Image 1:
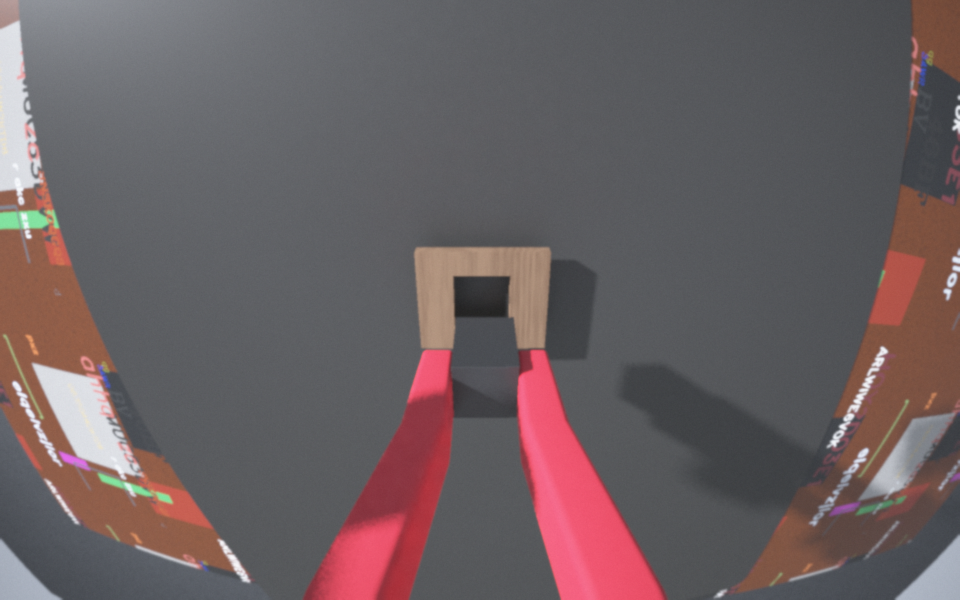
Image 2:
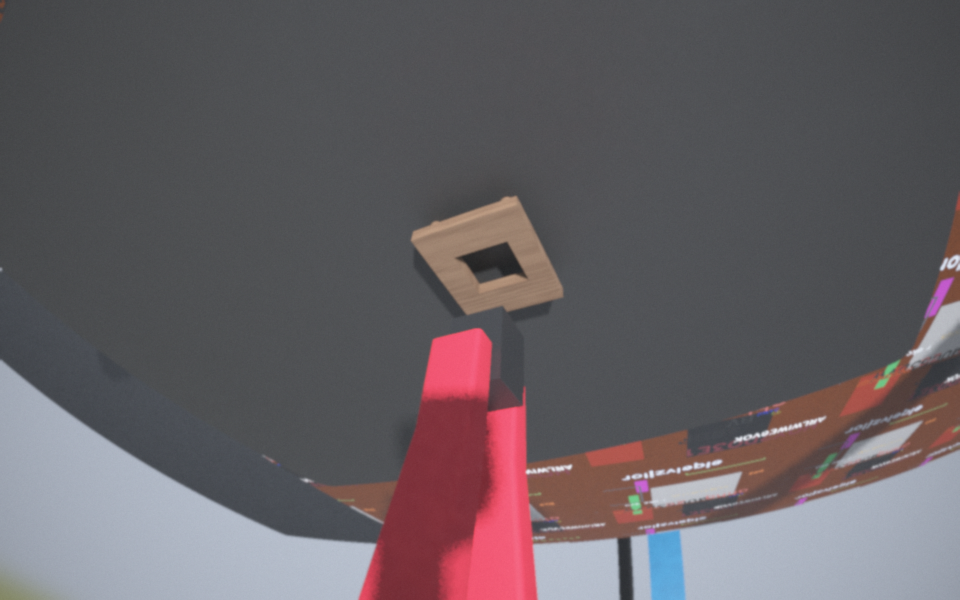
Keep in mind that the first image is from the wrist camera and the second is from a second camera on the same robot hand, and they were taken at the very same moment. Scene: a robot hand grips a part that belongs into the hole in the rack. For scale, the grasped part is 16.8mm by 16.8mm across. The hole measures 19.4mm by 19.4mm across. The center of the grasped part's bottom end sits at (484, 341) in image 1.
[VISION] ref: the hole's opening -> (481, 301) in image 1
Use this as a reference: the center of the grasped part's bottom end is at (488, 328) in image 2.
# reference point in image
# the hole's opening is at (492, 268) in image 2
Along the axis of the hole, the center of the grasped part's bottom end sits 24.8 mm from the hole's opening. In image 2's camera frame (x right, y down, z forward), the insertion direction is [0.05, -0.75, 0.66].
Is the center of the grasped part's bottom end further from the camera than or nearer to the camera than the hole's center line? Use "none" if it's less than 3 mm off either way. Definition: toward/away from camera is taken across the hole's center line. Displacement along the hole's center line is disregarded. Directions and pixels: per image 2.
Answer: none
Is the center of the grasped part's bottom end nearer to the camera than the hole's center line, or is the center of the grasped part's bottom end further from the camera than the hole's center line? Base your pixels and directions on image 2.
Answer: Further
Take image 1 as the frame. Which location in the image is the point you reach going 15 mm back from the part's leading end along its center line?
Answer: (485, 371)
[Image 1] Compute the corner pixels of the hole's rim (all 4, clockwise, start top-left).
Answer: (452, 275), (510, 275), (509, 325), (454, 325)
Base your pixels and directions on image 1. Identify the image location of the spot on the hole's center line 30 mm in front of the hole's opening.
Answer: (481, 349)
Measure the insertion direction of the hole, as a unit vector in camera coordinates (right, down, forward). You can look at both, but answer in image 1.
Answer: [0.00, -0.46, 0.89]
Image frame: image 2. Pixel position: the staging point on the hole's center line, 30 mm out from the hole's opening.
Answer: (488, 339)
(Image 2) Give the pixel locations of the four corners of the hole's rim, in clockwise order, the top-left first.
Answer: (454, 257), (507, 241), (529, 279), (479, 293)
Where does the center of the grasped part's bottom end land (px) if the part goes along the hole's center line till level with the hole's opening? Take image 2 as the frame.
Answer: (492, 271)
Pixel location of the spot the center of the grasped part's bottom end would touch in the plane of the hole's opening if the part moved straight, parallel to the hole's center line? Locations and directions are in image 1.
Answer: (484, 302)
